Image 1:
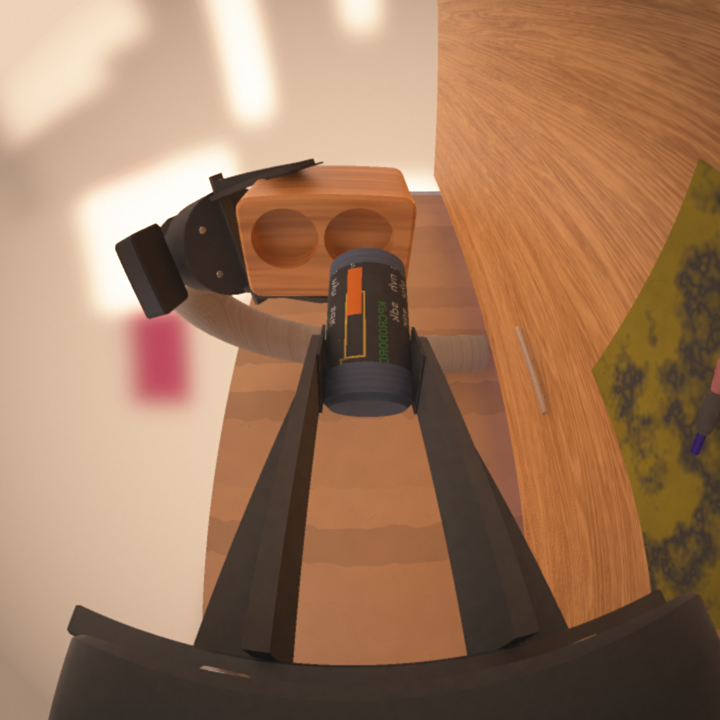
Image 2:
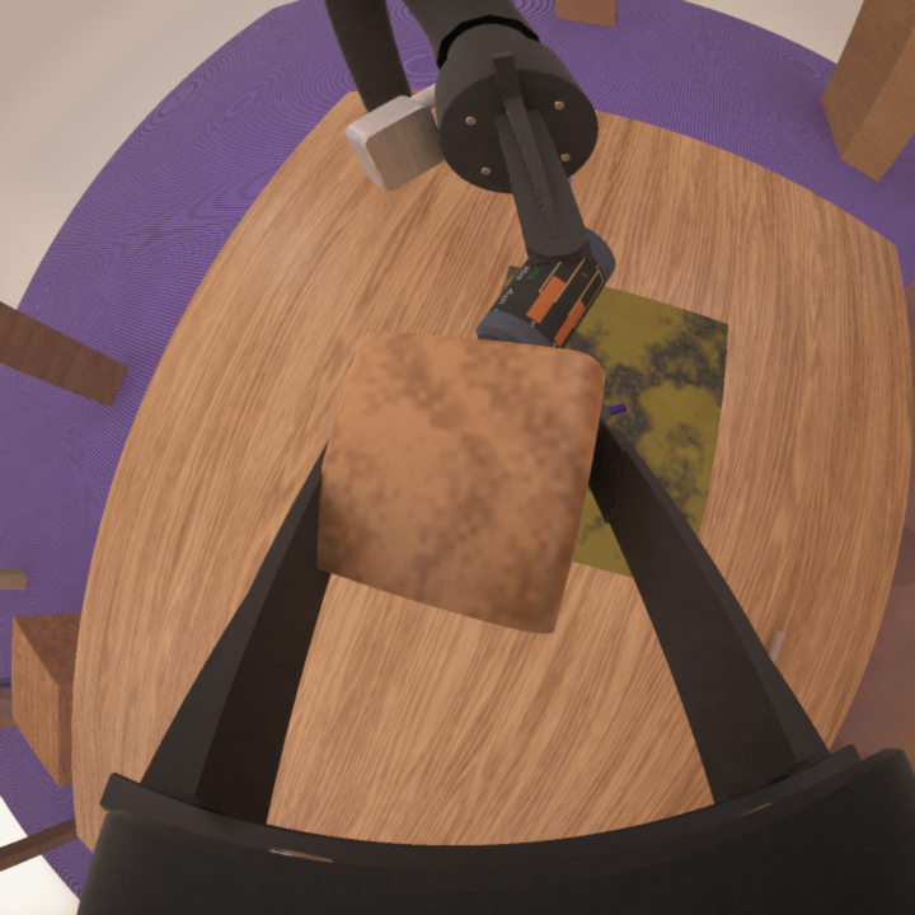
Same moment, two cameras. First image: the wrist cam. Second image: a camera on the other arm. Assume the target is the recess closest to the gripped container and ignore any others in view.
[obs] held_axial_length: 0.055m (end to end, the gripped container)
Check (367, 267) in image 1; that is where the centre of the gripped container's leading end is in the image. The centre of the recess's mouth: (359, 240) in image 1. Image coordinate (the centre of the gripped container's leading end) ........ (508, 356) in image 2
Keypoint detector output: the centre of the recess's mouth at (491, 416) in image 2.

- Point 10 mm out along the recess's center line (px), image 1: (359, 251)
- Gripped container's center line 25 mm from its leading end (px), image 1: (367, 324)
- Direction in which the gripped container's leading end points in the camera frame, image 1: [0.01, -0.94, 0.34]
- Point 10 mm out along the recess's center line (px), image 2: (498, 387)
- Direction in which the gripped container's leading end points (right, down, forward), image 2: [-0.56, 0.83, -0.03]
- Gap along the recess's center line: 23.0 mm
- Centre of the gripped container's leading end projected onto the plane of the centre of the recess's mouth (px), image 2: (494, 419)
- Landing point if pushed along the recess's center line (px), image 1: (366, 240)

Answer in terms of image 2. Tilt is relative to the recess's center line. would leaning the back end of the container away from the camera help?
yes

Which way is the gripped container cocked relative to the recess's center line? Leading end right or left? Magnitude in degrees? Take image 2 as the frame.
21° left

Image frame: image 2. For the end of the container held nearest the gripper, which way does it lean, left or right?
right

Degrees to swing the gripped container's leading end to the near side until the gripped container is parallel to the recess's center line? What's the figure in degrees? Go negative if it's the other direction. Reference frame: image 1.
-21
